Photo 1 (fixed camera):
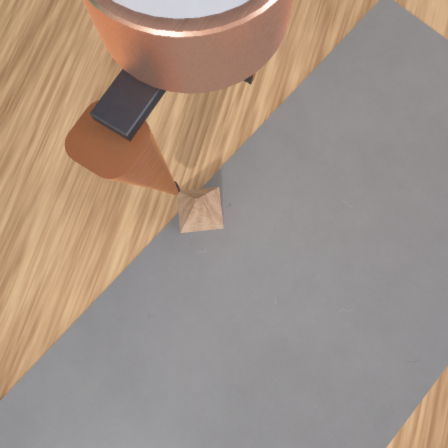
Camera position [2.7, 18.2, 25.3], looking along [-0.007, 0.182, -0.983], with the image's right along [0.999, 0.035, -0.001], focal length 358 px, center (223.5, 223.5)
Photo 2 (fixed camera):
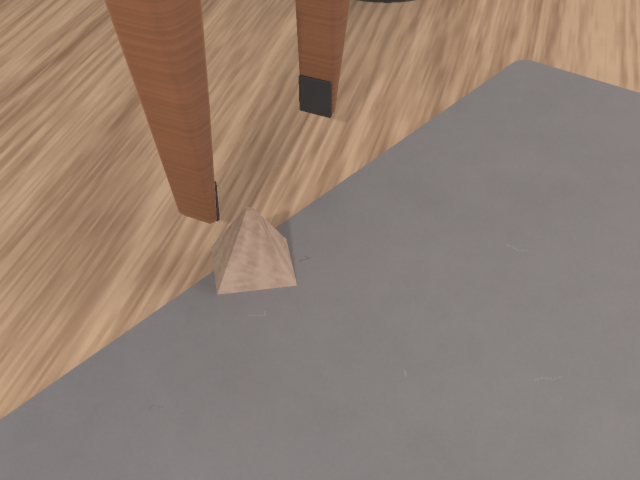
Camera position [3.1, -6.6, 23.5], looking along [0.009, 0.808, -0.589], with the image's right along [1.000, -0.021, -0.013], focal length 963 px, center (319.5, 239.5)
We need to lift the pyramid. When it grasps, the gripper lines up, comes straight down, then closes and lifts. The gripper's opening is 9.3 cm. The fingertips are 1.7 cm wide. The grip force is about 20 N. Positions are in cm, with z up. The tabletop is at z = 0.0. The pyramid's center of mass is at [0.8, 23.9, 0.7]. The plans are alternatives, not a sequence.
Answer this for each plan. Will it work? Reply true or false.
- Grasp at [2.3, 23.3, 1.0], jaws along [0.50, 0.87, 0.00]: false
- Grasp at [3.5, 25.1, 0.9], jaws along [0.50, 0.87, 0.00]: false
